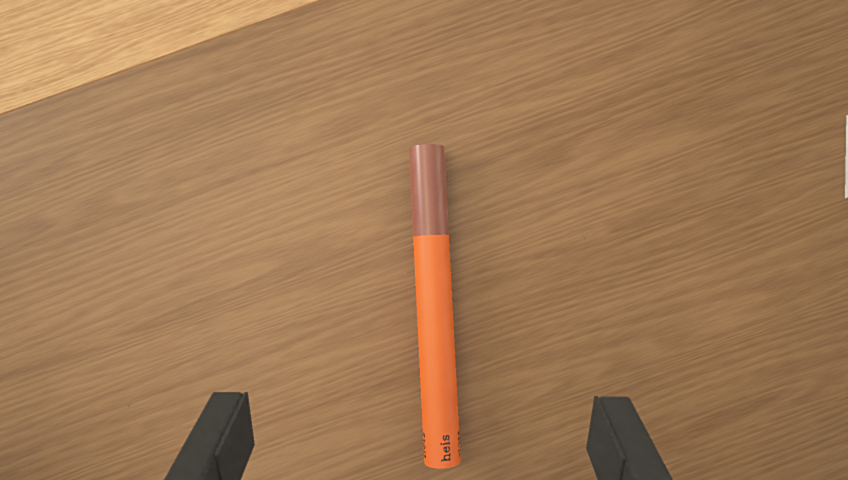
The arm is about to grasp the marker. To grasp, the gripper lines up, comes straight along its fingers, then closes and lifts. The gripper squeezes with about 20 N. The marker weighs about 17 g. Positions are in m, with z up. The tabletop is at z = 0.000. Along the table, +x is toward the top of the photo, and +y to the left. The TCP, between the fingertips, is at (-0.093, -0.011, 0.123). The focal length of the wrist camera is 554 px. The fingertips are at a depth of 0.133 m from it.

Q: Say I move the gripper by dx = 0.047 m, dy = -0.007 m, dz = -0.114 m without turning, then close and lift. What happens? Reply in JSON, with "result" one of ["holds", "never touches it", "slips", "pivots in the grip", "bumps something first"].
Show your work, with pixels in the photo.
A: Open fingertips: (347, 241) and (528, 244)
Their height above the table: 0.008 m
Way in: clear.
The fingers overlap it by 0.012 m from their tips.
Width at the pads: 0.015 m
Once gripped, the pads press on it head-on.
Weight: about 17 g
Center of mass: (434, 302)
The pads can hold that.
Answer: {"result": "holds"}

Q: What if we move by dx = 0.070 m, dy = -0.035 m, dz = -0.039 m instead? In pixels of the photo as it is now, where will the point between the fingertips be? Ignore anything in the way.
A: (531, 161)

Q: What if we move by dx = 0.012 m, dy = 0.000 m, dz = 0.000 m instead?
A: (420, 370)

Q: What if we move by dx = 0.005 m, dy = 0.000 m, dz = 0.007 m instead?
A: (420, 405)

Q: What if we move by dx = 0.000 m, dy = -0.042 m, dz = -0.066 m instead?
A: (539, 369)

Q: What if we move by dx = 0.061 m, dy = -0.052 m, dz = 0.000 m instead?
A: (634, 168)

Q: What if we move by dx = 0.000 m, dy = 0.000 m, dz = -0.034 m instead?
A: (421, 388)
